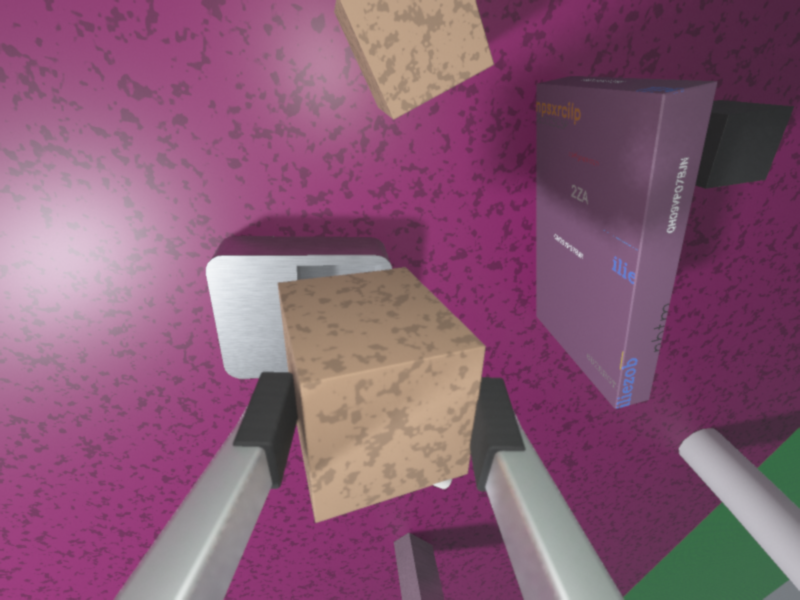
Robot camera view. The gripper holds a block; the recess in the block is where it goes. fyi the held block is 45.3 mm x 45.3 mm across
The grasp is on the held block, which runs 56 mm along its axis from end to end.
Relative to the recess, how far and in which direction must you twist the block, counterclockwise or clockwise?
Twist it 2° clockwise.
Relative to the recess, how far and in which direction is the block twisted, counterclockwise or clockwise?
It's twisted 2° counterclockwise.
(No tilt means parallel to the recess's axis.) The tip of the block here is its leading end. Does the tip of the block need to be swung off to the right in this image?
Yes.
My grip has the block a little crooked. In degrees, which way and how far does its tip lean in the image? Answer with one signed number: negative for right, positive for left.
11°
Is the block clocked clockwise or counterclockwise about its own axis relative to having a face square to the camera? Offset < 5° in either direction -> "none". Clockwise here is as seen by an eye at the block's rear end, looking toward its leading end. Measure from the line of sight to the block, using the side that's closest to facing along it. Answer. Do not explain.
Clockwise
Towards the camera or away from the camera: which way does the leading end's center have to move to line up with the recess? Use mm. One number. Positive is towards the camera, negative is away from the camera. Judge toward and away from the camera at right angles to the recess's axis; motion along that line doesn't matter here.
-34.2
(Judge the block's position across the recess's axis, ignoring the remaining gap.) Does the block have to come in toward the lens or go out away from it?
out
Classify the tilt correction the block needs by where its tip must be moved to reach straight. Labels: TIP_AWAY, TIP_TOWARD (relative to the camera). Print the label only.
TIP_TOWARD
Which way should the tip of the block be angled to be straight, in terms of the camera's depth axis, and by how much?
Toward the camera, 4°
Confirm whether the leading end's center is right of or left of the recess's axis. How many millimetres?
2.3 mm right
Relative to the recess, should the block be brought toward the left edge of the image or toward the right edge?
It should be brought toward the left edge.
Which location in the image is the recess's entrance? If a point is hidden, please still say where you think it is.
(339, 301)
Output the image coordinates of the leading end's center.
(347, 330)
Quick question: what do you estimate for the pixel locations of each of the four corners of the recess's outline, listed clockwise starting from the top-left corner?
(296, 265), (381, 264), (377, 332), (300, 335)
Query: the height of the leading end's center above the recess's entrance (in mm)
78.7
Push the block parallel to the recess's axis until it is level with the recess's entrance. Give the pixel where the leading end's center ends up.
(340, 247)
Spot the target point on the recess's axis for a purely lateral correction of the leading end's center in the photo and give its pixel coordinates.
(346, 397)
